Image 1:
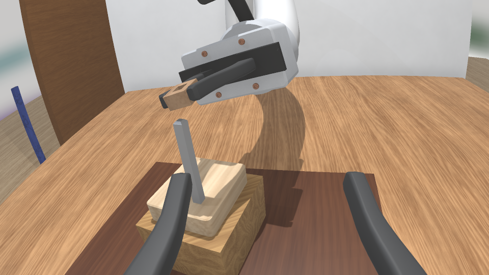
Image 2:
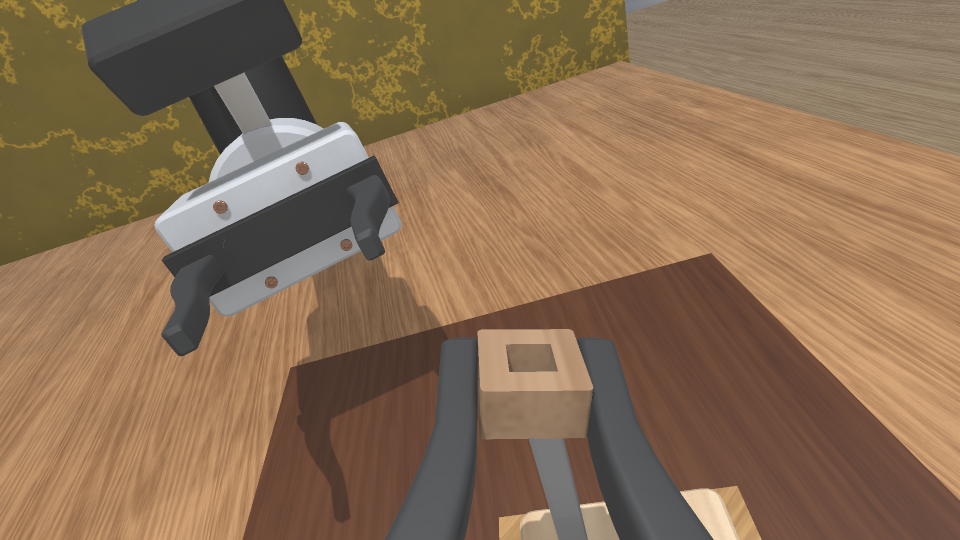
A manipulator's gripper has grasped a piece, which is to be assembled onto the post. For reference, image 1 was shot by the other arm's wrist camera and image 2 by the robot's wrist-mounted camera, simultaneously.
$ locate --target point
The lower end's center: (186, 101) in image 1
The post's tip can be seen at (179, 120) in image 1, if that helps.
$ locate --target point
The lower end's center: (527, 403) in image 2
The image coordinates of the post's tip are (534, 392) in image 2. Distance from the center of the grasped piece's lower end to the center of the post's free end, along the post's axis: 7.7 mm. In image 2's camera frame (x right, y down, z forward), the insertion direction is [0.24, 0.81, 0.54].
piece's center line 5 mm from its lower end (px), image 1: (182, 94)
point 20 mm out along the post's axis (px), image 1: (172, 87)
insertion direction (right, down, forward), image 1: [0.10, 0.88, 0.47]
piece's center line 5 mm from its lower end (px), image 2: (529, 379)
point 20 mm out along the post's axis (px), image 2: (513, 311)
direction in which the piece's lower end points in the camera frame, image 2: [-0.01, 0.90, 0.43]
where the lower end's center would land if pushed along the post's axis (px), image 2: (536, 433)
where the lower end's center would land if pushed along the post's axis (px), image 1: (189, 113)

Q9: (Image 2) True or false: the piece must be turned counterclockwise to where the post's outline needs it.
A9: False

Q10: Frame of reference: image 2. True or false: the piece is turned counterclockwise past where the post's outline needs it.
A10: True

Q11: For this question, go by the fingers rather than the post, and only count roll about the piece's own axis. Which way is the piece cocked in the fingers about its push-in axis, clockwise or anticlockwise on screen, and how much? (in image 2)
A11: anticlockwise, 2°

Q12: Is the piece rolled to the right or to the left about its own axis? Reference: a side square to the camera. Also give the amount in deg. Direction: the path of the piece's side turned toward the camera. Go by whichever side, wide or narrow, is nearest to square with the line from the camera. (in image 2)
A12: 9° right

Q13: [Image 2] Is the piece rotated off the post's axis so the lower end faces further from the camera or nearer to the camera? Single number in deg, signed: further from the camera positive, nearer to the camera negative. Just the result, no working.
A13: -6

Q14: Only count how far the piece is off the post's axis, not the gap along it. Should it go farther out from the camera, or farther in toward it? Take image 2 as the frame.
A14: Farther out from the camera, 9 mm.

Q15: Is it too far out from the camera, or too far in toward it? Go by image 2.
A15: Too far in toward the camera, 9 mm.

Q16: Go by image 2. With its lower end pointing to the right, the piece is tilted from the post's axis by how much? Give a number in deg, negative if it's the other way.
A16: -15

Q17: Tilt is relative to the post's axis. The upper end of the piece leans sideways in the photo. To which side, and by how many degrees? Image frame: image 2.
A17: Right, 15°

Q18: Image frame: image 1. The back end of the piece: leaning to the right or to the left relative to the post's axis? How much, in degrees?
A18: 16° left

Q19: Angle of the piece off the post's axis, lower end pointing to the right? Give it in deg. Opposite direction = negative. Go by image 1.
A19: 16
